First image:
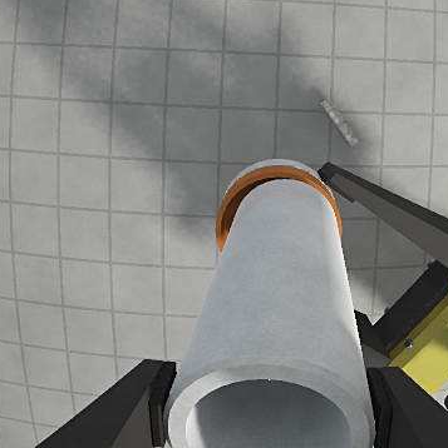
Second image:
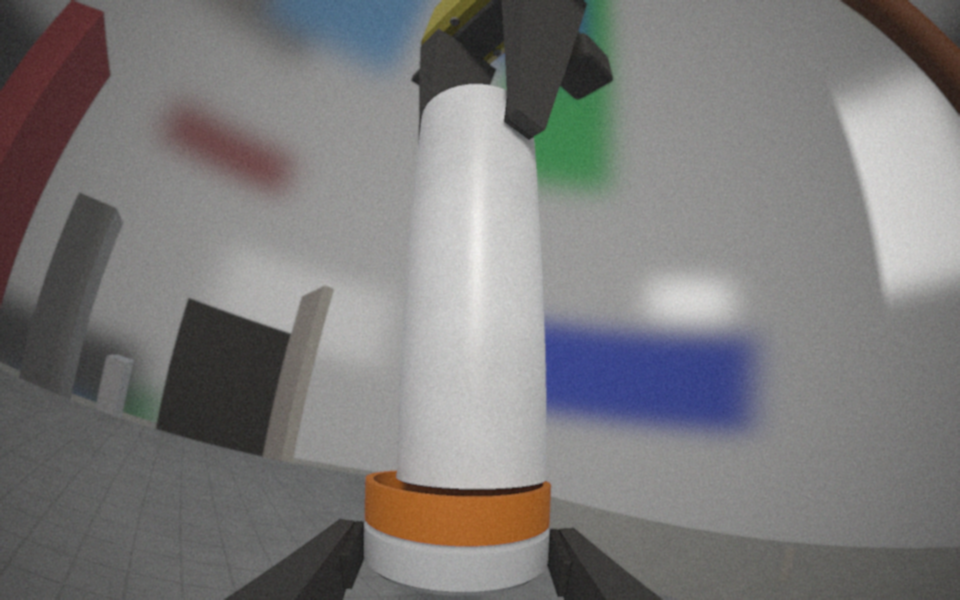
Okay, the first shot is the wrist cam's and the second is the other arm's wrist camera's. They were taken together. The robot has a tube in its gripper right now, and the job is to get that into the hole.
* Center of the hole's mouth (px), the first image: (278, 232)
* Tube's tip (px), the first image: (285, 227)
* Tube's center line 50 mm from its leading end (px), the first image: (280, 285)
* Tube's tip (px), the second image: (471, 478)
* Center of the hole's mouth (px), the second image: (458, 481)
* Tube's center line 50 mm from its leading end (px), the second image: (473, 300)
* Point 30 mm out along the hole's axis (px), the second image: (462, 372)
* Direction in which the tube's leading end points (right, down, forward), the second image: [-0.01, 0.95, -0.31]
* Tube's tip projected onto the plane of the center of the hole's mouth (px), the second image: (471, 482)
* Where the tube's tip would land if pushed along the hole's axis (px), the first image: (285, 227)

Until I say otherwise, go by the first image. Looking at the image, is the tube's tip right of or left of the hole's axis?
Right

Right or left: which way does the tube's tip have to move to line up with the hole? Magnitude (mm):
Left, 3 mm

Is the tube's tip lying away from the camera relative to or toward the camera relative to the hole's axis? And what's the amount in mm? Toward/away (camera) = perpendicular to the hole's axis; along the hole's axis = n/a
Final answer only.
Toward, 2 mm

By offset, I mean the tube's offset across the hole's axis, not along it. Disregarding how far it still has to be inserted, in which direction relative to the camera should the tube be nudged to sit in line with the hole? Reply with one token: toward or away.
away

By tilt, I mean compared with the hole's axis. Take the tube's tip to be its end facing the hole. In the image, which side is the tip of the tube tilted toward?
Right
